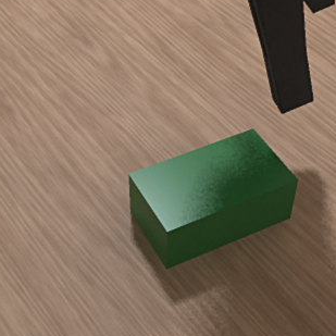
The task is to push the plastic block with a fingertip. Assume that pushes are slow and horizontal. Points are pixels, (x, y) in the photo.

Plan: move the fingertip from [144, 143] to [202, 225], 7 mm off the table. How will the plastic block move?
It slides, and turns counterclockwise by about 20° (seen from above).
